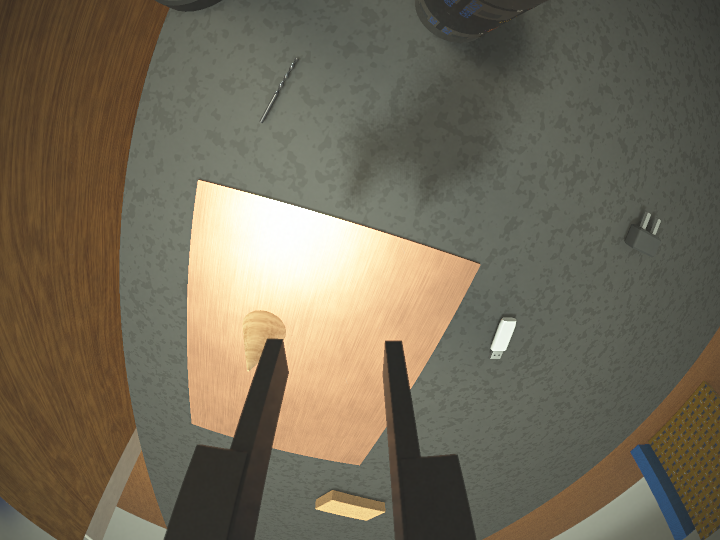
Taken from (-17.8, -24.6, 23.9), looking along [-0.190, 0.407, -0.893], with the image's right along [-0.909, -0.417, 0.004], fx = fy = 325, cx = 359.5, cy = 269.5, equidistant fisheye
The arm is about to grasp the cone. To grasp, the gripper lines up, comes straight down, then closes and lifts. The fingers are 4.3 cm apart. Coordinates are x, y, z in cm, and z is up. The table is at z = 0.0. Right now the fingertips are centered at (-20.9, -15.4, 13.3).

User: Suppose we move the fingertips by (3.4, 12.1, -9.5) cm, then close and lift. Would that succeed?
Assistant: Yes

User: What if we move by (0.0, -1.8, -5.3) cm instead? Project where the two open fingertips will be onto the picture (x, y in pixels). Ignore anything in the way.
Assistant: (314, 268) and (392, 269)

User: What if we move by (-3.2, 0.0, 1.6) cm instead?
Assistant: (352, 403) and (450, 400)

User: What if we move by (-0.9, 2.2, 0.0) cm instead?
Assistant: (290, 391) and (378, 393)

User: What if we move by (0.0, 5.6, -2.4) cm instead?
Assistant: (267, 390) and (337, 393)
